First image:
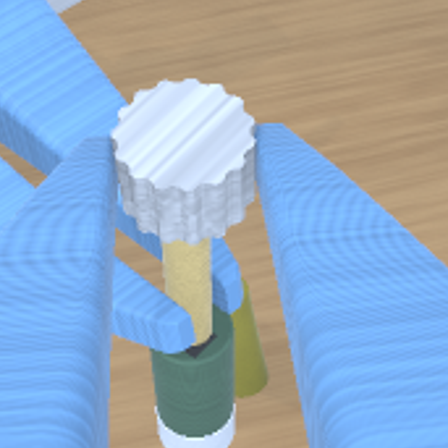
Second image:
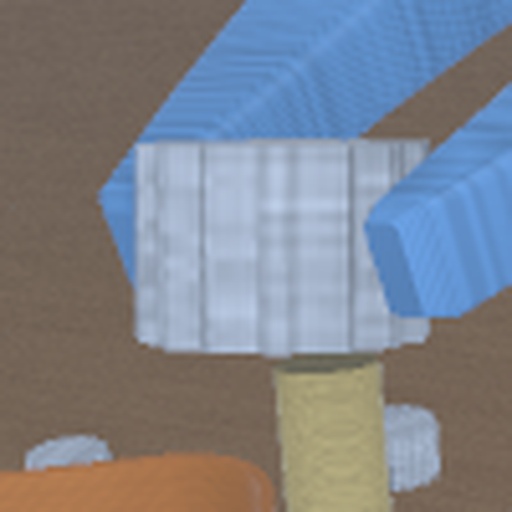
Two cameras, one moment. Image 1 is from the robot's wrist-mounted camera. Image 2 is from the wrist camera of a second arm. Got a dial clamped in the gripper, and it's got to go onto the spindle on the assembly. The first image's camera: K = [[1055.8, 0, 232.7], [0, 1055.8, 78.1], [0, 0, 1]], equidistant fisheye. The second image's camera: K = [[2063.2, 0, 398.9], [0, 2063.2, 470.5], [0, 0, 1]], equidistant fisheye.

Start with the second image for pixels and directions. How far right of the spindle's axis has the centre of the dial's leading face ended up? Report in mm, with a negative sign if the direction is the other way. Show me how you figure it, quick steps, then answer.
Leading end at [282, 336], spindle at [326, 362]
Gap along the axis ≈ 2.6 mm
Pushed straight on, it lands at [285, 372]
Its miss has a component of 41.8 px left
Scale that way ≈ 14.05 px/mm
Offset = 41.8 / 14.05 = 3.0 mm
=> -3.0
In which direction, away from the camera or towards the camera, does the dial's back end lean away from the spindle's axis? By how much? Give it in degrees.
away, 4 degrees
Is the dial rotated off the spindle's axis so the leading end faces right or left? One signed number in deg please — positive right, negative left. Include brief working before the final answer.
Leading end at [282, 336]
10 mm back along its center line: [281, 194]
If it were straight, that would be at [270, 196]
The difference has a component of 11.5 px right
At about 14.36 px/mm, that's 11.5 / 14.36 = 0.8 mm
Its back end leans asin(0.8 / 10) = 5° that way, so its leading end points left
=> -5
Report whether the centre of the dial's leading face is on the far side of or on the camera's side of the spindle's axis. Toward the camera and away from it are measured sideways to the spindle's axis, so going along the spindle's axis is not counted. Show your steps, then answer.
The second image: leading end at [282, 336], spindle at [326, 362]
The first image: leading end at [187, 188], spindle at [184, 218]
Let g be the gap along the axis, d the offset away from the second image's camera, and s the offset to the right in the second image
s ≈ -3.0 mm
In the second image it looks 2.1 mm out along the axis: 0.98 g + 0.2 d = 2.1
In the first image it looks 4.6 mm out along the axis: 0.64 g - 0.58 d - 0.5 s = 4.6
Solving: g = 2.6 mm, d = -2.4 mm
=> camera's side
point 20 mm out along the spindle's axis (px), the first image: [179, 125]
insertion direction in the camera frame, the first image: [0.00, 0.73, 0.68]
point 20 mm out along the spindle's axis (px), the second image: [303, 84]
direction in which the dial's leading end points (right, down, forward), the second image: [0.00, 0.98, 0.18]
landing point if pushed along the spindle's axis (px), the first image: [188, 199]
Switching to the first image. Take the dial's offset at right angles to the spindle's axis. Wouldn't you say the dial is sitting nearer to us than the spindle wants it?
No
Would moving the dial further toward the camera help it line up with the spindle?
Yes
